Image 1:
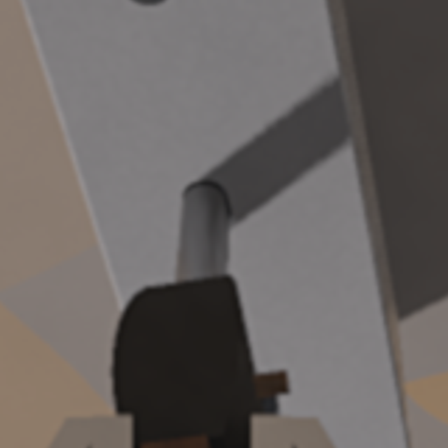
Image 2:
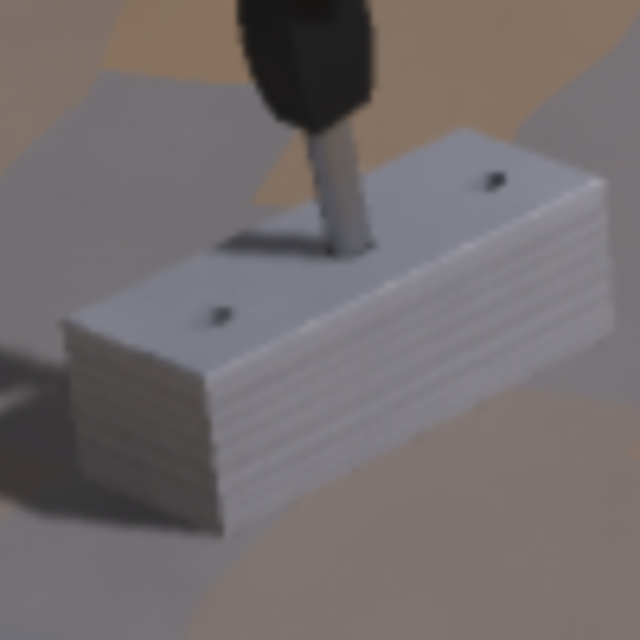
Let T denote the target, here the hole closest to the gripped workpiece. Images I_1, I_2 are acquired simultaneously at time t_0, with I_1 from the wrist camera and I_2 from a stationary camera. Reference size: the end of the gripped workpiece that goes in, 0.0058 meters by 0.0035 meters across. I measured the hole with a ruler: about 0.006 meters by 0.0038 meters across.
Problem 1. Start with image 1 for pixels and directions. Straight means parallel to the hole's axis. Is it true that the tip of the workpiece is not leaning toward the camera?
Yes

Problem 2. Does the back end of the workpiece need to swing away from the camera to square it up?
Yes
